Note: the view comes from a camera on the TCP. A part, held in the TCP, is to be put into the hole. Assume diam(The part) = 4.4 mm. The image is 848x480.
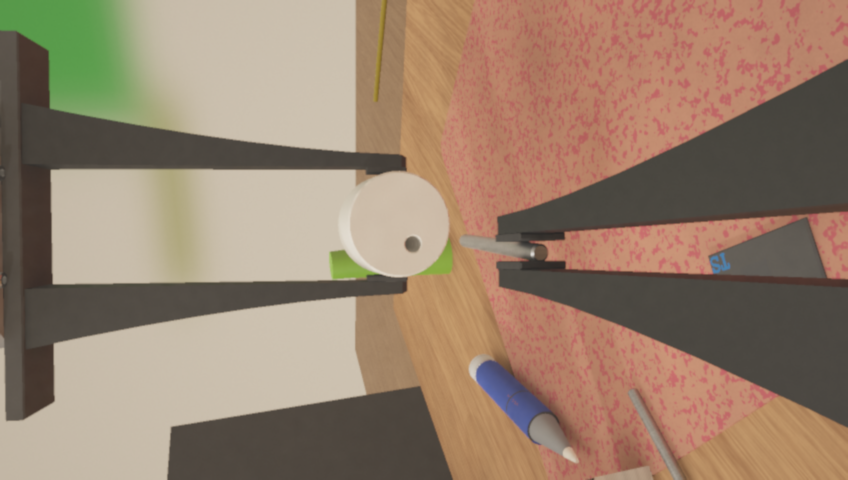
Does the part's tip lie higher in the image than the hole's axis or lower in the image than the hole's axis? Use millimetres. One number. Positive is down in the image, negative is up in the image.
-2.1
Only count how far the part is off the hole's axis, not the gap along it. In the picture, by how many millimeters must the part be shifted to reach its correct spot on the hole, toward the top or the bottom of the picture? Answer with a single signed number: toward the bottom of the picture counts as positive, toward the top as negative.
+2.1 mm
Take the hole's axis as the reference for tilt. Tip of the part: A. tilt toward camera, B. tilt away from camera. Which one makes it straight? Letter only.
A
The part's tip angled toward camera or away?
away
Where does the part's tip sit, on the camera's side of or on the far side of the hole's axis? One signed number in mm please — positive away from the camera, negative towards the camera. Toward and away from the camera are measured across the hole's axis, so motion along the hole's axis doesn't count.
14.7
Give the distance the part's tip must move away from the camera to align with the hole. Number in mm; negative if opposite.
-14.7
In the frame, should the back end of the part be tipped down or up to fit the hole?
up
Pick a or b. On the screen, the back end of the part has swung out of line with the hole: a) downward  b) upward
a
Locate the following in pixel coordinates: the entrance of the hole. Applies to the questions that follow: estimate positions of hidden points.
(413, 244)
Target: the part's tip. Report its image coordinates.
(465, 240)
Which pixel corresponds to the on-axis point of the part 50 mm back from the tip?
(515, 248)
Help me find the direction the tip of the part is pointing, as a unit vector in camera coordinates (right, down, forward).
[-0.19, -0.04, 0.98]
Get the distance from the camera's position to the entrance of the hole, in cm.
21.6 cm
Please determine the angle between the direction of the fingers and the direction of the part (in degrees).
6°
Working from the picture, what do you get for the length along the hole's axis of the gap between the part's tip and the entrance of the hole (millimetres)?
11.9 mm
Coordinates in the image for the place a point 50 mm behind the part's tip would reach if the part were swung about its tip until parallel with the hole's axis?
(534, 242)
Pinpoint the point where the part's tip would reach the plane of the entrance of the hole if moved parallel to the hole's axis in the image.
(453, 240)
